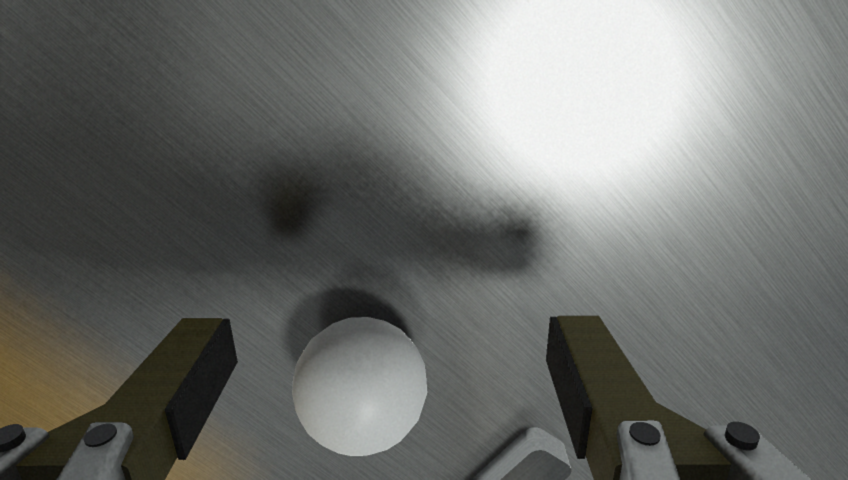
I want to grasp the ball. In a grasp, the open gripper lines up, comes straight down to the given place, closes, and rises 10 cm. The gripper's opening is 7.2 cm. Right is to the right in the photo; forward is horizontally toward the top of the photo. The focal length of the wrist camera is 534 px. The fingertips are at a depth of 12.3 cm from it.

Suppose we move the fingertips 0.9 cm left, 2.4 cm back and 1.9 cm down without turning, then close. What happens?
It's held firmly, and lifts cleanly.
